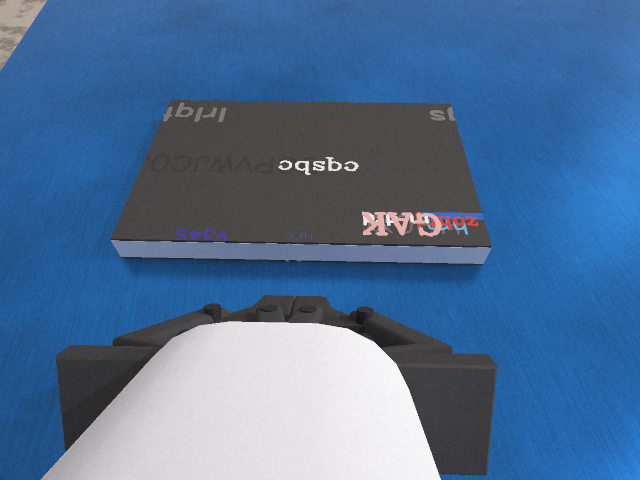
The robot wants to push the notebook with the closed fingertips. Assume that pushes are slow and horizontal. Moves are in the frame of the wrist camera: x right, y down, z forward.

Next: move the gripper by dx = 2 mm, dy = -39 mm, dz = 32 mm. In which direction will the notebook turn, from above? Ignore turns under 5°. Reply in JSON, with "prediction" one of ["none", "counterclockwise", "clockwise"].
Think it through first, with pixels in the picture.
The push goes from (294, 322) to (304, 206).
In the picture, it goes mostly up.
The center of mass is at (305, 171).
The push's line passes through the center of mass.
Pushing up, through the center of mass, slides it with almost no turn.
Answer: {"prediction": "none"}

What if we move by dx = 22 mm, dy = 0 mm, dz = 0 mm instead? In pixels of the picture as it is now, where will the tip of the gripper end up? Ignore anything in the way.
(362, 322)

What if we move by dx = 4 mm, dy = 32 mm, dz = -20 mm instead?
(304, 455)

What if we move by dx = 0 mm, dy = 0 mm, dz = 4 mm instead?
(295, 320)

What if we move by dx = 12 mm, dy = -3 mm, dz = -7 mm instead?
(334, 315)

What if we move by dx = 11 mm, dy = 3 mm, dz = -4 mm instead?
(329, 335)
